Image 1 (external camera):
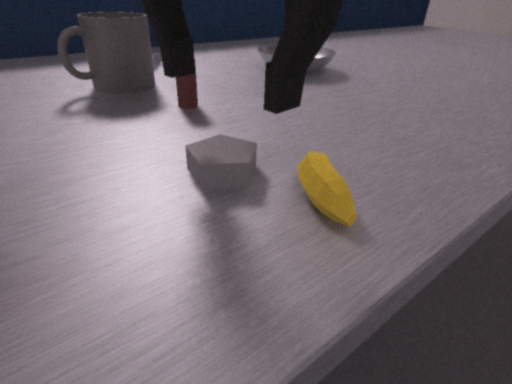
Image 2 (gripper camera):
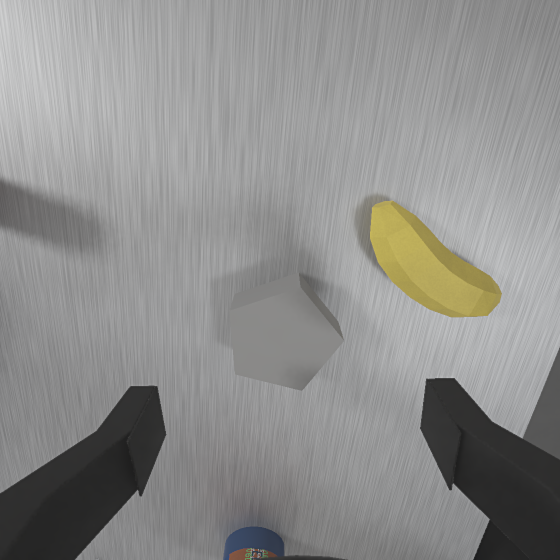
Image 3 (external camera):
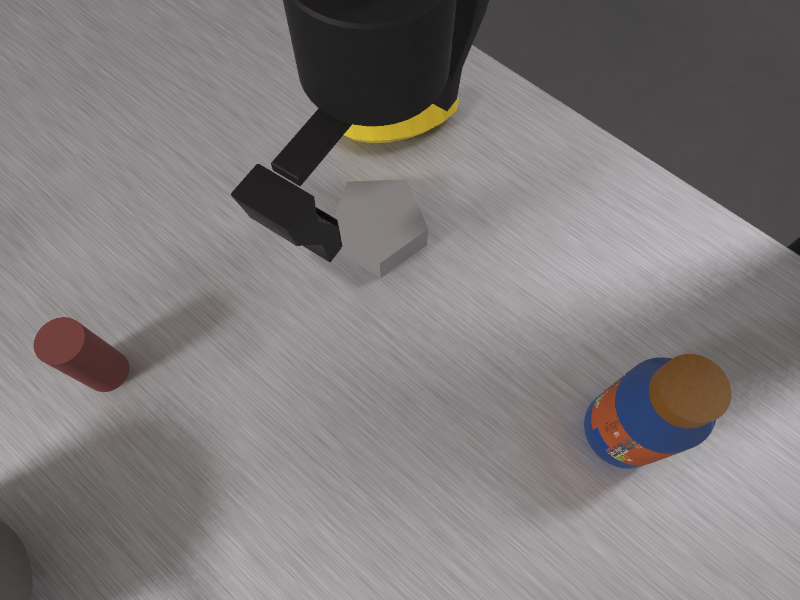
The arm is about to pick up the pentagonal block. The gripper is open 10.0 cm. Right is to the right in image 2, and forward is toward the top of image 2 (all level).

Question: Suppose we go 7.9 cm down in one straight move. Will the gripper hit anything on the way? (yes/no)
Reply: yes
